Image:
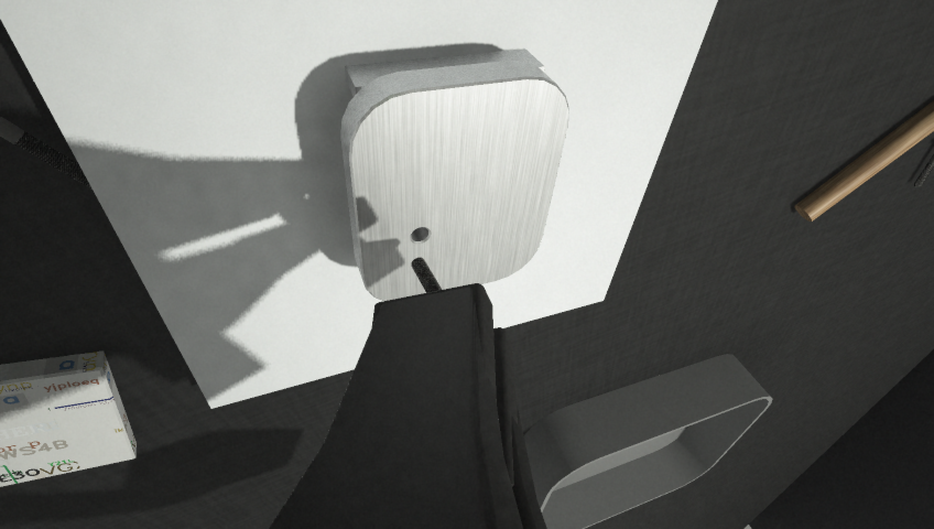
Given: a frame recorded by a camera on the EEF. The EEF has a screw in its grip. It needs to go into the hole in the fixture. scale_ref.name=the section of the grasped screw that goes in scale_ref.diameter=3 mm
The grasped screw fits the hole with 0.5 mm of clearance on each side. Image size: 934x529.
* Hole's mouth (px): (420, 235)
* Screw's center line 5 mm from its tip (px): (426, 278)
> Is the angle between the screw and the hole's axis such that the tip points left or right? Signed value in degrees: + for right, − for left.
-4
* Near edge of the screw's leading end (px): (415, 257)
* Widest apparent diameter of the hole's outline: 18 px
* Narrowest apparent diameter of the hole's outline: 13 px
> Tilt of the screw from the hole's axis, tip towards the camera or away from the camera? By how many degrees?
3 deg away
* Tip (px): (417, 262)
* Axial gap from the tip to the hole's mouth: 7 mm
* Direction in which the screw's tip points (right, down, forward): [-0.42, -0.61, 0.67]
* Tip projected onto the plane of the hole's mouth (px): (407, 240)
